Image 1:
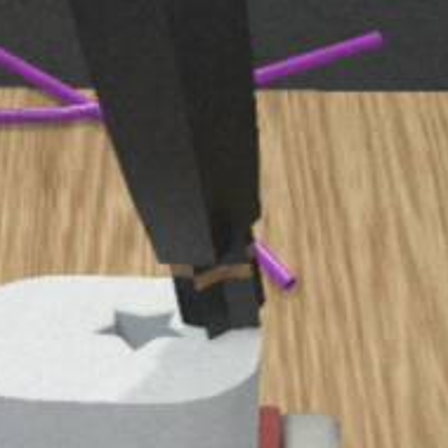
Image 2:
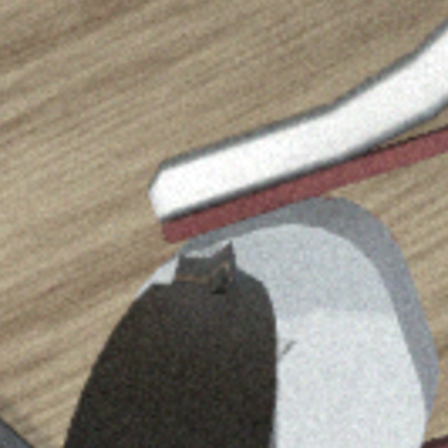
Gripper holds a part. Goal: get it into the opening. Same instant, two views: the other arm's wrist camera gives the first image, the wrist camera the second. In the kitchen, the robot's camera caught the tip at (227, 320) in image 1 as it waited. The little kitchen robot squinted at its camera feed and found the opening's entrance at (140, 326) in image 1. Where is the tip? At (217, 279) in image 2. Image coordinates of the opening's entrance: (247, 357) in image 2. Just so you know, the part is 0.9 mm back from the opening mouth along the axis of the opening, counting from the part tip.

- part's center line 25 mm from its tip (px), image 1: (168, 29)
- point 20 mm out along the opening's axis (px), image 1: (137, 95)
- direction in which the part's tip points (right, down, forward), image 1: [0.18, 0.88, 0.43]
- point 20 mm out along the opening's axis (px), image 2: (205, 418)
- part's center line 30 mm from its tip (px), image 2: (182, 433)
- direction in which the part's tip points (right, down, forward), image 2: [0.05, -0.45, 0.89]
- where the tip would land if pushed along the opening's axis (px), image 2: (219, 277)
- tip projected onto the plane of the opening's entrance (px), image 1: (227, 329)
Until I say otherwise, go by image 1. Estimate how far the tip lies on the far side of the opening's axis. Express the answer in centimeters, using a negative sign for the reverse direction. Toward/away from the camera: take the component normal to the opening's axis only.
-0.06
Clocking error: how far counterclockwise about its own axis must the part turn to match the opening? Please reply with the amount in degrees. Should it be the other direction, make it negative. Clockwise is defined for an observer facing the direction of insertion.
22
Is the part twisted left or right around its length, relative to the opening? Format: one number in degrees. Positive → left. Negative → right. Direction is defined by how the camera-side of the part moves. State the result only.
22
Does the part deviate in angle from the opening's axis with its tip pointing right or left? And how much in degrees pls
right, 11°
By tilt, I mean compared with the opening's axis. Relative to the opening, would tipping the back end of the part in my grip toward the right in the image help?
Yes
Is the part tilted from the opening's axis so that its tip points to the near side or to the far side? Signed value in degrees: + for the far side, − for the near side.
0
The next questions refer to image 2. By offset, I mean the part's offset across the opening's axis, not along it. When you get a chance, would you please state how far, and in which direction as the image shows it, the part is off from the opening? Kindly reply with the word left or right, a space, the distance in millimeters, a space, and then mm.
left 2.4 mm
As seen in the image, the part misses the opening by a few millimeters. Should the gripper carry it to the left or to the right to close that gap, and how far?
To the right, 2.4 mm
